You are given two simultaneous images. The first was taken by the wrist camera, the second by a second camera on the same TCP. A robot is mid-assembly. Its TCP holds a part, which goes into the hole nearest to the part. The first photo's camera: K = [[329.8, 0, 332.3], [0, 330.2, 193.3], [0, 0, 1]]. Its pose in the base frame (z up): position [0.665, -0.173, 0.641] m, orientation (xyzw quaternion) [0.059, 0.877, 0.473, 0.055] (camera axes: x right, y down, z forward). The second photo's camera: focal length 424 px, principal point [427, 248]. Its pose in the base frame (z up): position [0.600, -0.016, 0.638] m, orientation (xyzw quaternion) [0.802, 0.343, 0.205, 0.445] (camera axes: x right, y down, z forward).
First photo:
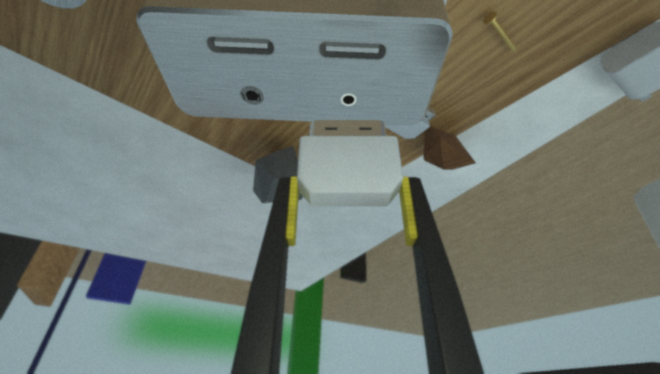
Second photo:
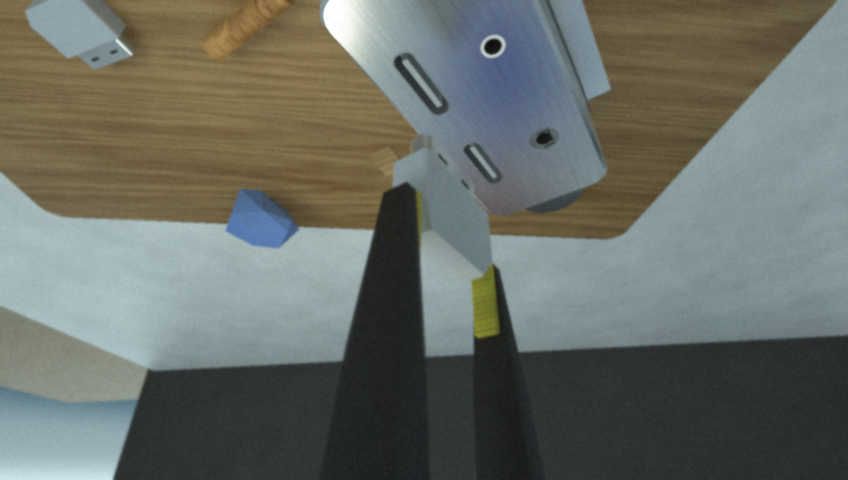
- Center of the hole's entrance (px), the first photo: [352, 50]
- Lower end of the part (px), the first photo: [347, 126]
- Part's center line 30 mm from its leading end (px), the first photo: [349, 188]
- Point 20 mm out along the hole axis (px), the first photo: [352, 79]
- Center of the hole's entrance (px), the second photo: [423, 86]
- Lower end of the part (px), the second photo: [443, 165]
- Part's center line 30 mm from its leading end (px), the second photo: [446, 245]
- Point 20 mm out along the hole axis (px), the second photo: [424, 124]
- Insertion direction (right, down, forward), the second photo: [-0.02, -0.85, 0.52]
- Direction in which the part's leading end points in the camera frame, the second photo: [0.00, -0.84, 0.55]
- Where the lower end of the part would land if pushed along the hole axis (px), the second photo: [438, 80]
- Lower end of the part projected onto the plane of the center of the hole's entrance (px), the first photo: [348, 62]
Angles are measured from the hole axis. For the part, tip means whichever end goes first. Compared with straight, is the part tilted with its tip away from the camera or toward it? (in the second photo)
It's tilted with its tip away from the camera.
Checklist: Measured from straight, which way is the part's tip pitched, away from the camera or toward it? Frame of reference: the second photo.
The tip is pitched 2° away from the camera.
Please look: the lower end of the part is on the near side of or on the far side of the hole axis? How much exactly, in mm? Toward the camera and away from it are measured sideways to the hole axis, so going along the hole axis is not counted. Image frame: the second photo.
Near side, 2 mm
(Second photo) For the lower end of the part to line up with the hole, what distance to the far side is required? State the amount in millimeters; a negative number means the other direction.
2
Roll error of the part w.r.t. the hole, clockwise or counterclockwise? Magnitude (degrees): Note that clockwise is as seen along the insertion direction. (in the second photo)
Counterclockwise, 1°
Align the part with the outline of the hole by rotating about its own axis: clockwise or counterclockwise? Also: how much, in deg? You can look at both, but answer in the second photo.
Clockwise, 1°
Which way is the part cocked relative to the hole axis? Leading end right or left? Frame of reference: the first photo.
Left
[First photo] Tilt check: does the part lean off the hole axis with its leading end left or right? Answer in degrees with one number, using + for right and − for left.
-2
